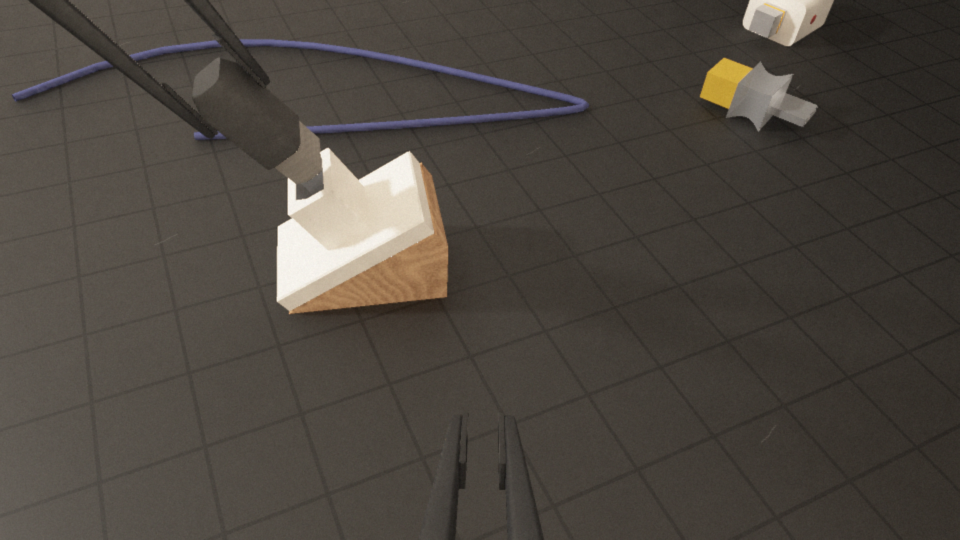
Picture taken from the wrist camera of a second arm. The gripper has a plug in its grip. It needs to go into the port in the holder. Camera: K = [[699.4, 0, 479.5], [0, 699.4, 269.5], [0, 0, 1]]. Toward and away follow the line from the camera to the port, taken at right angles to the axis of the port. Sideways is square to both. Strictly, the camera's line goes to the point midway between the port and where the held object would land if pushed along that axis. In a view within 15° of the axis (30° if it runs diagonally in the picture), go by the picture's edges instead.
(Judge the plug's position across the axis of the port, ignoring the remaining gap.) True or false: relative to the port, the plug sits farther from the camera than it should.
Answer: False
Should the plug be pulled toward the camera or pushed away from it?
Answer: pushed
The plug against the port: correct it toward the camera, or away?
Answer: away
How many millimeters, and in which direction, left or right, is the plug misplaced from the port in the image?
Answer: 4.2 mm, right
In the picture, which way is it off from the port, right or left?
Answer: right
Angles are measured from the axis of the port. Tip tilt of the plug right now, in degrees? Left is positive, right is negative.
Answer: -5°
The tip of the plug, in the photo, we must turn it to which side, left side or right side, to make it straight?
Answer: left
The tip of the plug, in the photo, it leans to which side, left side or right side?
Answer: right
